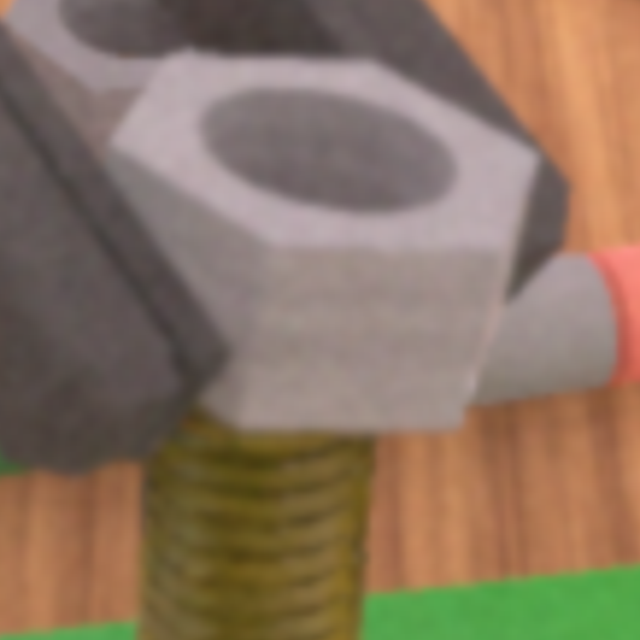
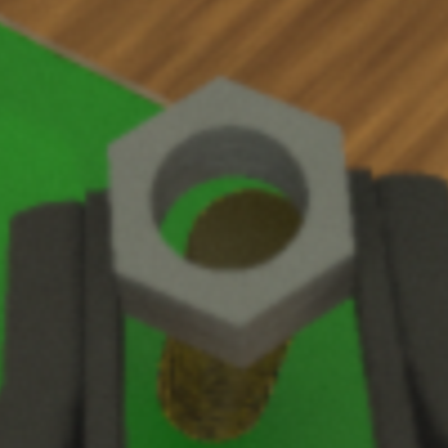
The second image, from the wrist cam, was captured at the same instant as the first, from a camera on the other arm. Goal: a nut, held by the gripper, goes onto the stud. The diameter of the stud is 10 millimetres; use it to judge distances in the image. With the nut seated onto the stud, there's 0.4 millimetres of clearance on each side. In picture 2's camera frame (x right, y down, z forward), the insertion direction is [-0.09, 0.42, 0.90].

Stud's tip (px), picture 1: (263, 369)
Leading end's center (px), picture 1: (290, 326)
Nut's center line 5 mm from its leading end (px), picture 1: (311, 222)
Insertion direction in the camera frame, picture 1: [0.00, 0.89, 0.45]
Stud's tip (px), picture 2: (254, 249)
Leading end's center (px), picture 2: (233, 246)
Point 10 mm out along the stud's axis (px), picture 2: (269, 200)
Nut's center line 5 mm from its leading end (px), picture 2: (231, 218)
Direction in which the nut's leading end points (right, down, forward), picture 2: [0.04, 0.47, 0.88]
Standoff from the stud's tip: 1 mm
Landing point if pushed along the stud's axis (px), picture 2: (231, 252)
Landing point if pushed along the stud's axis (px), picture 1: (288, 353)
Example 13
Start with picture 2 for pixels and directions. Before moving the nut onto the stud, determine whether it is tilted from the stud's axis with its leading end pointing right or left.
Right
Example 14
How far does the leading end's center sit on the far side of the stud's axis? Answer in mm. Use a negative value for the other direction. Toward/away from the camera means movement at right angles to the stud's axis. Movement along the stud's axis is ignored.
-1
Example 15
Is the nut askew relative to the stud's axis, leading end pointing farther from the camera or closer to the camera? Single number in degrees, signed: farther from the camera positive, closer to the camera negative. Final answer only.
-0.8
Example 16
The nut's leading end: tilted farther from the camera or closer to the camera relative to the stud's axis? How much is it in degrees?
0.8° closer
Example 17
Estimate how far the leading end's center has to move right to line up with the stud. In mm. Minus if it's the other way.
+2
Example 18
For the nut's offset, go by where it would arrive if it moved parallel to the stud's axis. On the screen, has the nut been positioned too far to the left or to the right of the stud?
It has been positioned too far to the left.
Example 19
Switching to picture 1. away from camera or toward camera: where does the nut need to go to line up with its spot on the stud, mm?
toward camera, 1 mm
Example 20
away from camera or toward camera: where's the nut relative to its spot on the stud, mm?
away from camera, 1 mm
